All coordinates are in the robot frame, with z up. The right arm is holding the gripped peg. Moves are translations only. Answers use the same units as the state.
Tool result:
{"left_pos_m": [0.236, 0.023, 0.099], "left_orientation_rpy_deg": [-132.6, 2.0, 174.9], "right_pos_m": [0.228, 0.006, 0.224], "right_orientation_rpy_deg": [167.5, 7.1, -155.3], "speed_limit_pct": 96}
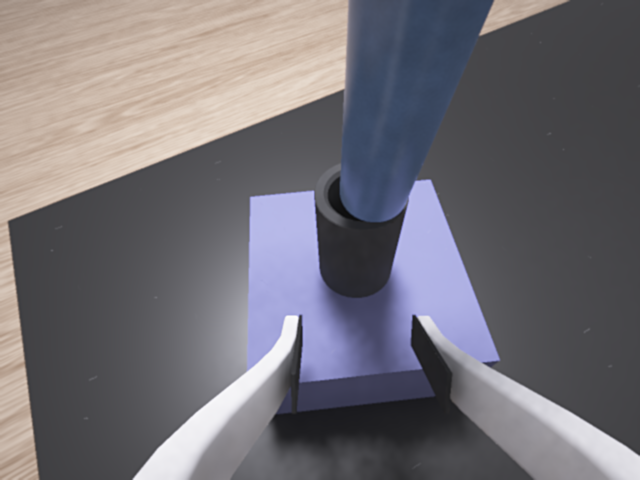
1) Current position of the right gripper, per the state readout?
[0.228, 0.006, 0.224]
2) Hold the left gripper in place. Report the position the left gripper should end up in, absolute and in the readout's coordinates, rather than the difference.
[0.236, 0.023, 0.099]
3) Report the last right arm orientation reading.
[167.5, 7.1, -155.3]
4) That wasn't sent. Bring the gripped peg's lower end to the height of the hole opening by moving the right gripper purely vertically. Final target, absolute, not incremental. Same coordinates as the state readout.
[0.228, 0.006, 0.215]
